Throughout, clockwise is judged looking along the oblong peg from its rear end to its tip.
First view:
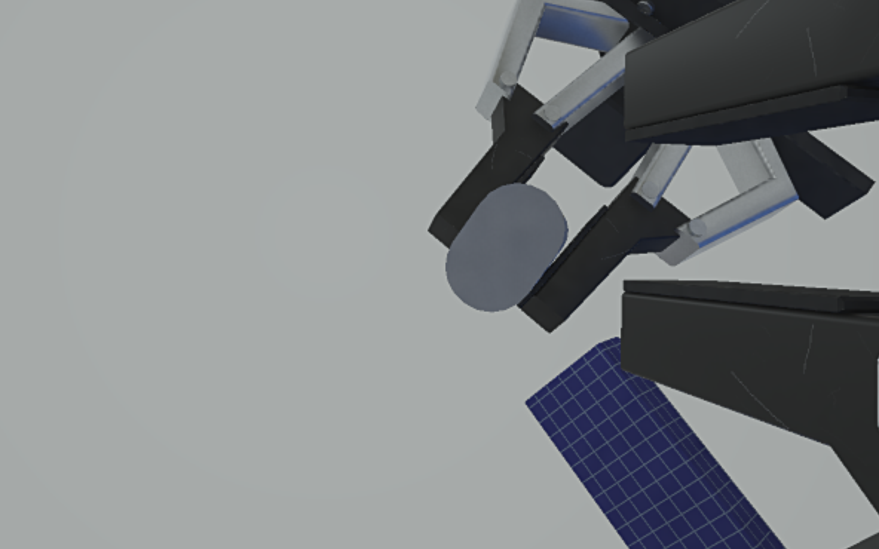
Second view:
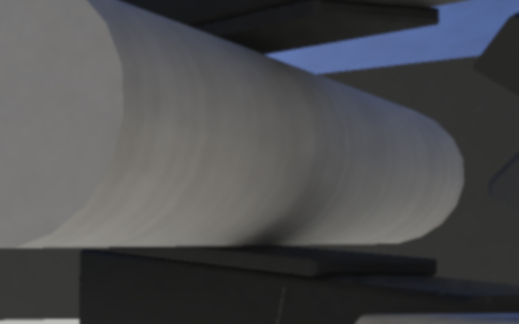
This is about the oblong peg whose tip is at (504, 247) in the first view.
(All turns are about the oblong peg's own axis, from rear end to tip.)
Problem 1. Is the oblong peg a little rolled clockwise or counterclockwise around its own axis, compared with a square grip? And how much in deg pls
Clockwise, 5°
